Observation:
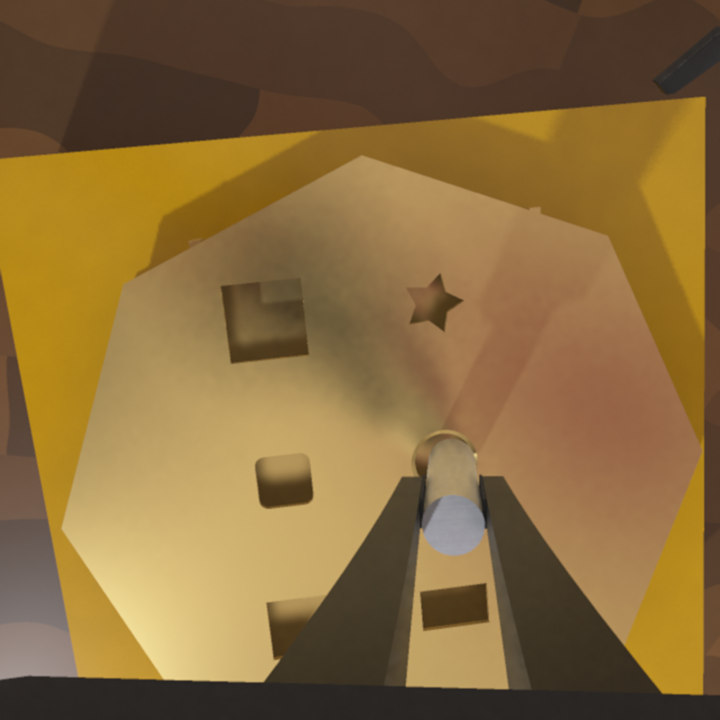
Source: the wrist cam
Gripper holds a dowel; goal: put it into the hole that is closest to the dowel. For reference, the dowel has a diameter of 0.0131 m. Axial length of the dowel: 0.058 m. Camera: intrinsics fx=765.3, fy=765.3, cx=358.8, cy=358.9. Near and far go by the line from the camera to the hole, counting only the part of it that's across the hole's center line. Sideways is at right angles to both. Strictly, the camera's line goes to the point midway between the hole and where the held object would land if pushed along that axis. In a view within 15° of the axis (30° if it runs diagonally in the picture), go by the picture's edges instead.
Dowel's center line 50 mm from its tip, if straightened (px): (498, 536)
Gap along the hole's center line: 0.004 m
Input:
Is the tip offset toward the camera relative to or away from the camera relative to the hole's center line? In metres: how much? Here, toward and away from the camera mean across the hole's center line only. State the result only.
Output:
Toward, 0.001 m
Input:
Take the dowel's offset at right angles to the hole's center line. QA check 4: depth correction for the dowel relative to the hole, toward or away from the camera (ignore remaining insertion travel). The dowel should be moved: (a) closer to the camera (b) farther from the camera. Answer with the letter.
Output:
b
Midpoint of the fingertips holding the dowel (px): (452, 487)
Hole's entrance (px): (444, 462)
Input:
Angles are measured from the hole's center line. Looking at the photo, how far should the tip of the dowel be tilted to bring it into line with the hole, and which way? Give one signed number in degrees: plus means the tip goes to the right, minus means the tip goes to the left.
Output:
-7°
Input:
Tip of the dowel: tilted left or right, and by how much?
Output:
Right by 7°
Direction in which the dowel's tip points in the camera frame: [0.11, -0.10, 0.99]
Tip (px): (451, 461)
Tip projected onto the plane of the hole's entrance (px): (449, 456)
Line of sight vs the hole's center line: 22°
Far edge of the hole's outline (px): (458, 485)
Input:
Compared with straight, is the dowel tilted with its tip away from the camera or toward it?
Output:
It's tilted with its tip away from the camera.
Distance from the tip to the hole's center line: 0.002 m
